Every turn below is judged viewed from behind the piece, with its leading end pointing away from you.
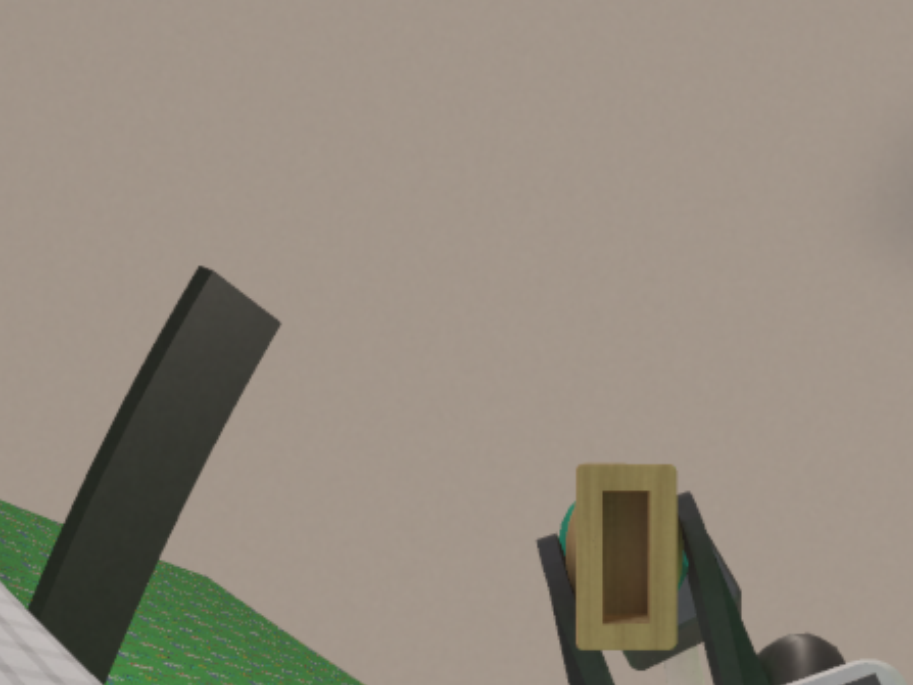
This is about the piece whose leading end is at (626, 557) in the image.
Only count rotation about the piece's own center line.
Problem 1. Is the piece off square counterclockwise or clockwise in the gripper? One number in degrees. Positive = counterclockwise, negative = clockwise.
18
